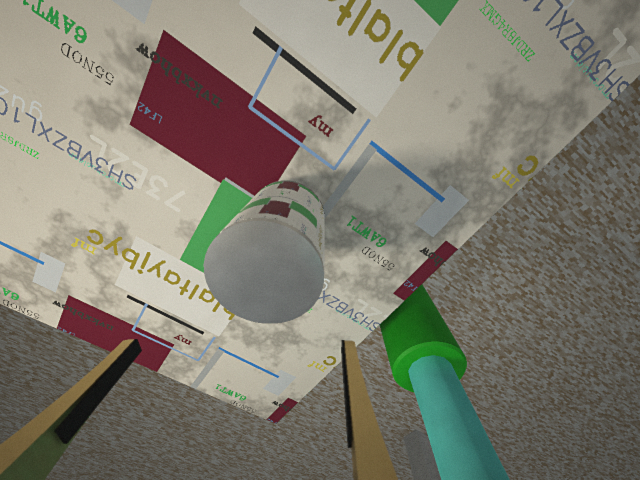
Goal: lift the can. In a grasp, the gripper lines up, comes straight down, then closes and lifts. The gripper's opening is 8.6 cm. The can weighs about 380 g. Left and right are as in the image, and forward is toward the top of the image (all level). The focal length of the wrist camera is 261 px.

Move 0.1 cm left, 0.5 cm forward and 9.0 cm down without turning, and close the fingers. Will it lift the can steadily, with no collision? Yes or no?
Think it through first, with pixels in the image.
Open fingertips: (216, 244) and (333, 243)
Their height above the table: 7.4 cm
Way in: clear.
The fingers overlap it by 3.6 cm from their tips.
Width at the pads: 7.3 cm
Once gripped, the pads press on it head-on.
Weight: about 380 g
Center of mass: (278, 240), 0.6 cm horizontally from the middle of where it's gripped
The pads can hold that.
Answer: Yes

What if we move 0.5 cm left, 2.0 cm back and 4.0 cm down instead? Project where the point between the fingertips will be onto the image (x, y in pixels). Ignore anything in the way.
(255, 317)
